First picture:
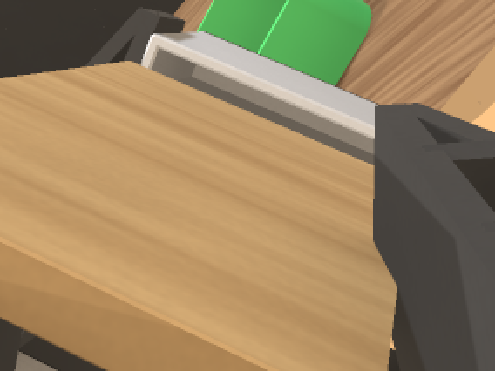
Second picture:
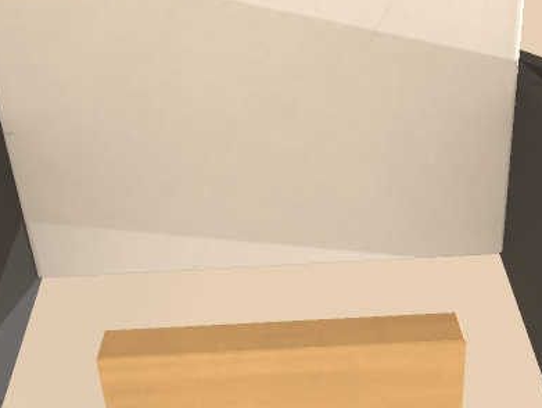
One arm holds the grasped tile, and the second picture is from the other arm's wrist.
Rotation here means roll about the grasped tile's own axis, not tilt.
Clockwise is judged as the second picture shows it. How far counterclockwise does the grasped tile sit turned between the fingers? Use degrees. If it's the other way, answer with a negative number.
26

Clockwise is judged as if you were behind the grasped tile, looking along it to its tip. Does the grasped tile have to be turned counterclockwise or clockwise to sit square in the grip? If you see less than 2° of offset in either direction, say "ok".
Counterclockwise

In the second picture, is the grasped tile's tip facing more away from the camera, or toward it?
Toward

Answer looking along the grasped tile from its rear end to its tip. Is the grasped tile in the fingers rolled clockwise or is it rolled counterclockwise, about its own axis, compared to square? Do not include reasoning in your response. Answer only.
Clockwise

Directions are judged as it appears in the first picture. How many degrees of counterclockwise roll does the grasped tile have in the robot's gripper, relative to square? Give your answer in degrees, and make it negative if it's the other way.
-26
